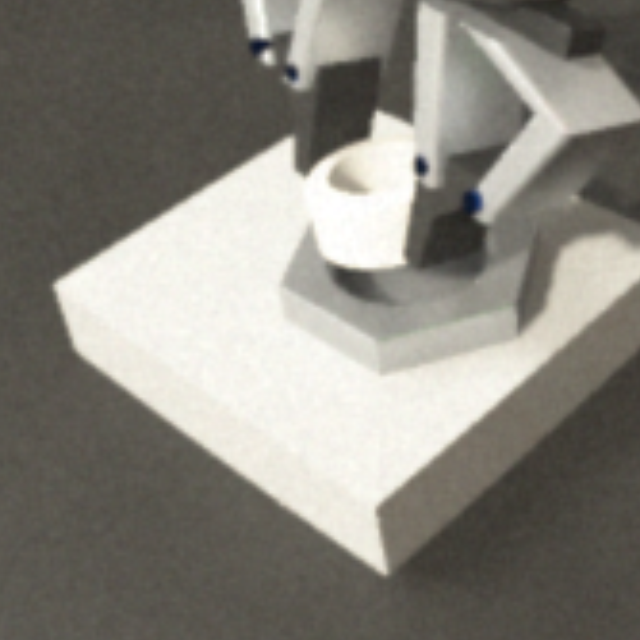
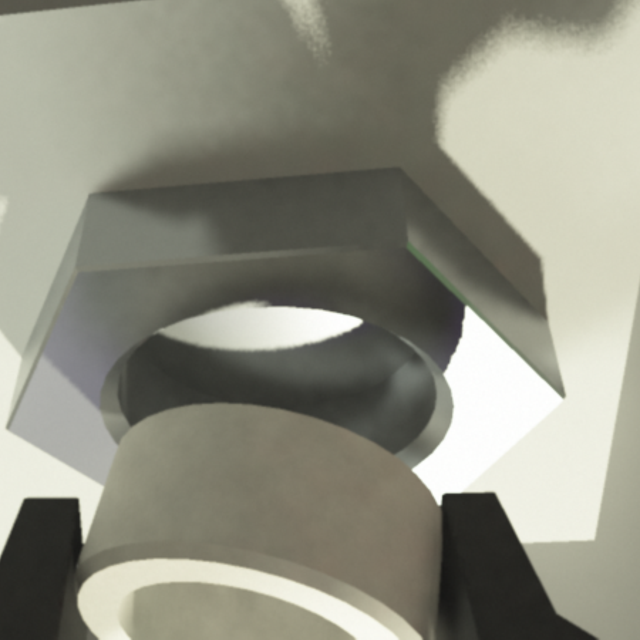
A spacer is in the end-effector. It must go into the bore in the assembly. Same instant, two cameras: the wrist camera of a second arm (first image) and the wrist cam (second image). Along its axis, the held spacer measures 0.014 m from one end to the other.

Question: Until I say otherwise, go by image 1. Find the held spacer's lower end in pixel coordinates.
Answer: (396, 226)

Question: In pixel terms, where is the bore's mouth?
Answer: (410, 251)

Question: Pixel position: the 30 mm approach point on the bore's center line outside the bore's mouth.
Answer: (395, 136)

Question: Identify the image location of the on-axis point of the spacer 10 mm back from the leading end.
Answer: (386, 185)

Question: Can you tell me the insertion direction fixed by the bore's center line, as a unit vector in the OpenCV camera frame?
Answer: [0.07, 0.81, 0.59]

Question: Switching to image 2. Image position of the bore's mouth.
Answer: (276, 416)

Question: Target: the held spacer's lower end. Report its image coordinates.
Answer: (274, 501)

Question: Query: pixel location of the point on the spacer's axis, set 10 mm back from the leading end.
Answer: (254, 599)

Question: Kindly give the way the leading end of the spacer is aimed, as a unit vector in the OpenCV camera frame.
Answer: [0.21, -0.64, 0.73]

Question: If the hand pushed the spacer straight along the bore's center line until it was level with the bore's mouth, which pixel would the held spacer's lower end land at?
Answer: (275, 429)

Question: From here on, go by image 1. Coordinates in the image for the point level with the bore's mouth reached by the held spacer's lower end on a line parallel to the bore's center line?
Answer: (400, 256)

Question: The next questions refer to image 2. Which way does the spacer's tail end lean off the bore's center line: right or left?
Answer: left

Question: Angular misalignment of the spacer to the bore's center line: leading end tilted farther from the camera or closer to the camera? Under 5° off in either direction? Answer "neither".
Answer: neither

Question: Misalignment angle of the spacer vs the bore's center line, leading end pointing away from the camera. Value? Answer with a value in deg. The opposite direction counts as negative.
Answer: +1

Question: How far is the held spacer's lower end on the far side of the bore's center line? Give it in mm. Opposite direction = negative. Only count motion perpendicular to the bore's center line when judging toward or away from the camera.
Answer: +2.6
